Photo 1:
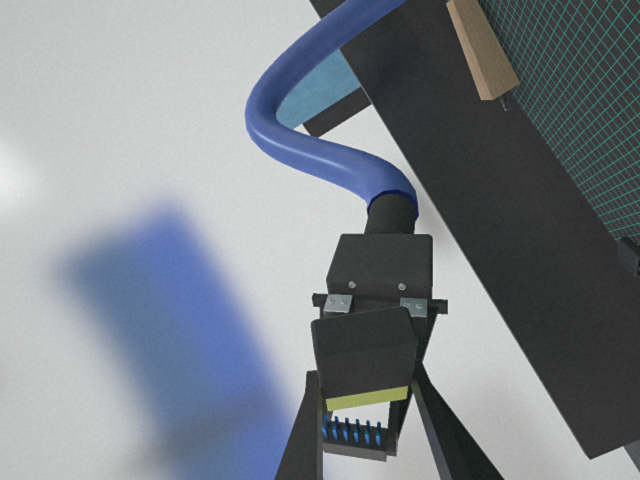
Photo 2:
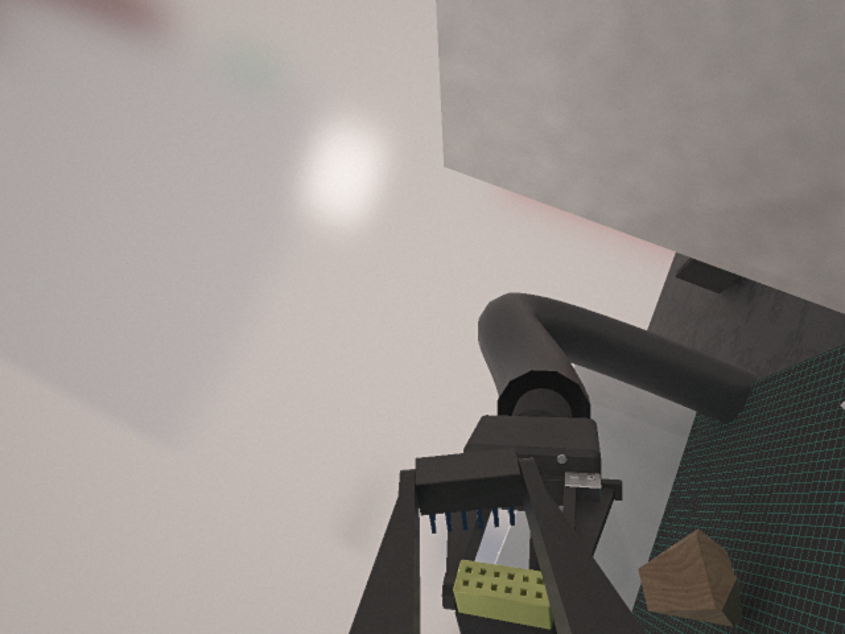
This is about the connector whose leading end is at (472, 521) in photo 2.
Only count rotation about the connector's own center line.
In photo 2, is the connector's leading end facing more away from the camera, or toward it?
Away
